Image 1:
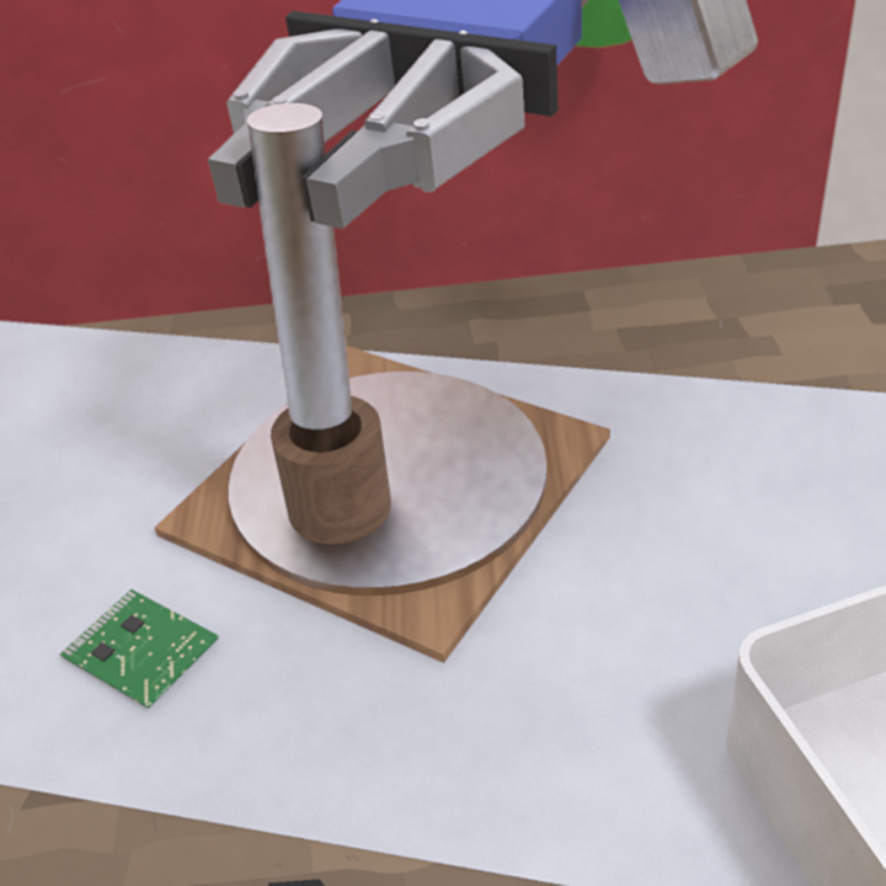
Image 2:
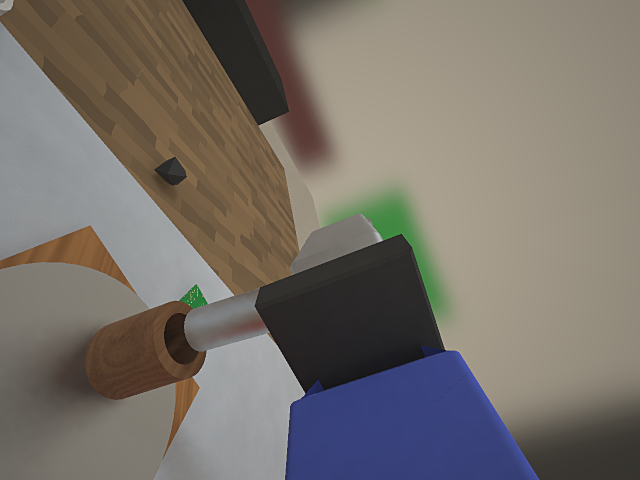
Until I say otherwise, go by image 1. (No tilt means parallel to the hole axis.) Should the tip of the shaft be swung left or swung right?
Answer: It should be swung right.
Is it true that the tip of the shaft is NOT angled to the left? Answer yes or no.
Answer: no
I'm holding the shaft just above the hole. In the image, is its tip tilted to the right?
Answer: No
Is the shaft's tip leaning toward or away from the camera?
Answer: It's leaning toward the camera.
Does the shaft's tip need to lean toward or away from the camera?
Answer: It needs to lean away from the camera.
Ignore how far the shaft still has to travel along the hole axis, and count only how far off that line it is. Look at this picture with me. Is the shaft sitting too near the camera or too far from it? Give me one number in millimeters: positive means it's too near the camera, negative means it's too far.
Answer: +1.6 mm
